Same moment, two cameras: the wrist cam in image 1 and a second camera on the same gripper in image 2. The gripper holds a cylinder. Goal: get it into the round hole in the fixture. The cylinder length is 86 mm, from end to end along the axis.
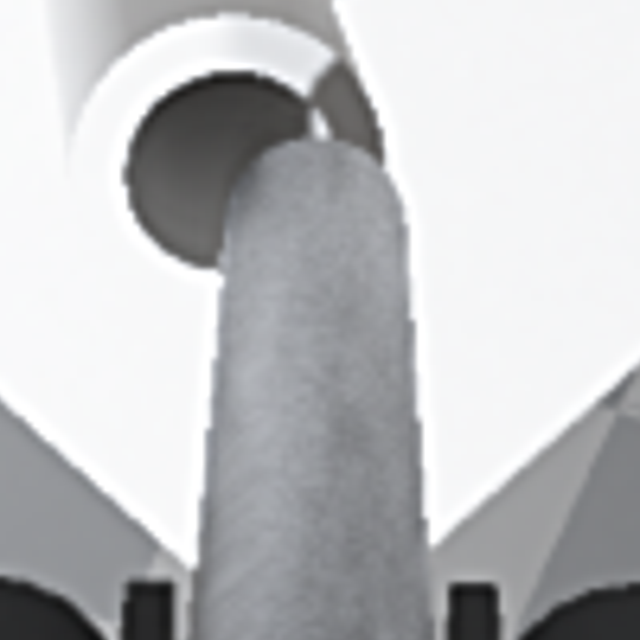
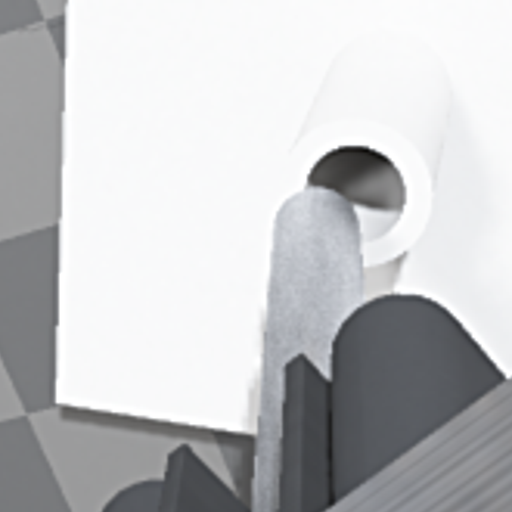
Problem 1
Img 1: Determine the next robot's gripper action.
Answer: Swing the cylinder's back end 5.9° to the right and 5.0° further from the camera, pivoting on its leading end. Move the cylinder 4.2 mm to the left and 2.1 mm nearer to the camera. Then push it straight in.
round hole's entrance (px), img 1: [229, 173]
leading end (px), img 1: [316, 227]
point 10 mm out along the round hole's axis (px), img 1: [245, 231]
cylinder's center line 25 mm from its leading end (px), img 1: [314, 371]
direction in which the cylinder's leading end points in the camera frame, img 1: [0.00, -0.47, 0.88]
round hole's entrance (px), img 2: [355, 194]
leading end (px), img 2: [316, 230]
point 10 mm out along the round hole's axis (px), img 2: [346, 221]
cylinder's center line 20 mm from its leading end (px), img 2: [316, 286]
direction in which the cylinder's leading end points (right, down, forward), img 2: [0.00, -0.47, 0.88]
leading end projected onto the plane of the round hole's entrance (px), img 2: [323, 210]
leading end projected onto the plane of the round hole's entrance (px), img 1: [302, 184]

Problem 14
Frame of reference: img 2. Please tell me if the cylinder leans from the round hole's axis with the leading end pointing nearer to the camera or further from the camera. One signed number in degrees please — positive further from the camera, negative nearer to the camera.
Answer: 4.4

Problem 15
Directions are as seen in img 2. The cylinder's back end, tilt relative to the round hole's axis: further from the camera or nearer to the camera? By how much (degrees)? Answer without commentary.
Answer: 4.4° nearer

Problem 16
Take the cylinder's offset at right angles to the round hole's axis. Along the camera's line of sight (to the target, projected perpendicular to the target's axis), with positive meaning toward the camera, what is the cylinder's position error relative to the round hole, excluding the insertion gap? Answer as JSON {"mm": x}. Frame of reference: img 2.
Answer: {"mm": -3.4}

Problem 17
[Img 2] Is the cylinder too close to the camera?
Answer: No.

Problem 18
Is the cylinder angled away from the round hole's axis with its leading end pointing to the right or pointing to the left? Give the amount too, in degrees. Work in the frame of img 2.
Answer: 6.4° left

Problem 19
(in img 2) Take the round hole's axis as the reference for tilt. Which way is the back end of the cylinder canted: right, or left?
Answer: It's canted right.
